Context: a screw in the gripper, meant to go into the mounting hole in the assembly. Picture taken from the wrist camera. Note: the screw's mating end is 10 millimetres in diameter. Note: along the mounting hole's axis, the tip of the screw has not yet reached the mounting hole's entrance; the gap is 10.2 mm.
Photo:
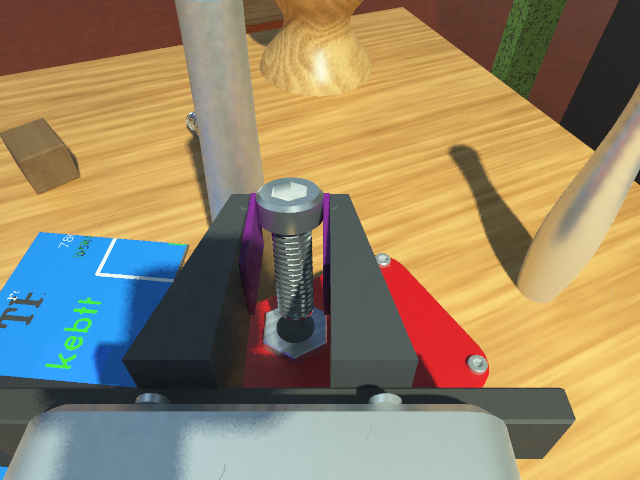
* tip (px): (295, 308)
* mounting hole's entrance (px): (295, 326)
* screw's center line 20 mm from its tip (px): (292, 248)
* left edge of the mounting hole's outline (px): (276, 328)
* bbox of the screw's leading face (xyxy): [278, 297, 313, 321]
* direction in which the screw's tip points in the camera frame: [0.00, 0.82, 0.58]
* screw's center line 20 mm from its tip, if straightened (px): (292, 258)
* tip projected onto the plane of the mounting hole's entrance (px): (297, 330)
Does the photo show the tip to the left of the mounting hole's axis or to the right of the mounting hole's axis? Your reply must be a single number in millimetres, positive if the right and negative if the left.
0
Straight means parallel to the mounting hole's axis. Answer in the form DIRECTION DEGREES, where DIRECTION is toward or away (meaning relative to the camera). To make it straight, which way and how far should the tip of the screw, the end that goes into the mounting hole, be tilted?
away 10
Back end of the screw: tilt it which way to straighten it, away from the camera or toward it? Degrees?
Toward the camera, 10°
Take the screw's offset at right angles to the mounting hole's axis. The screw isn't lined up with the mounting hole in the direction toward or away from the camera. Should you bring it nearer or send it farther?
Farther
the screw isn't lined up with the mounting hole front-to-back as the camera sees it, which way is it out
forward, toward the camera
